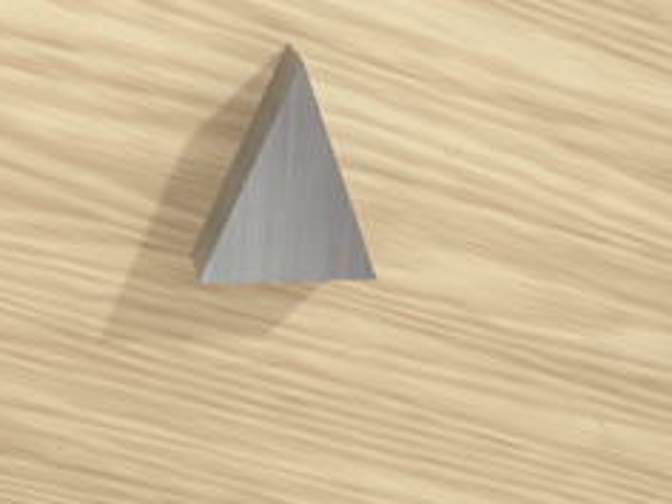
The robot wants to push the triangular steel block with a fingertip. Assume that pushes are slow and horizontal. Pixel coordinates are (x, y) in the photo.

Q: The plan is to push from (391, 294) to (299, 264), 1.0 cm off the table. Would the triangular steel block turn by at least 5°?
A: No
